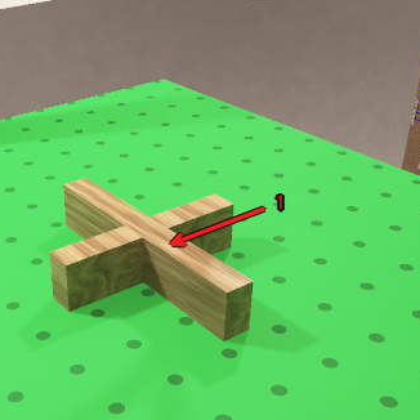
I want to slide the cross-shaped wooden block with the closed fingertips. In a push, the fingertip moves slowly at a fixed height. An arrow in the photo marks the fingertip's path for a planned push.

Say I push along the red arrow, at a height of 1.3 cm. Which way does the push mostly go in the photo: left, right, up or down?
left

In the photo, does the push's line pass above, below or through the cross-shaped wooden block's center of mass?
Through it

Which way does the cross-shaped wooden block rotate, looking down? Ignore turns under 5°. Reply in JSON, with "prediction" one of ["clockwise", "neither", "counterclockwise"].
{"prediction": "neither"}
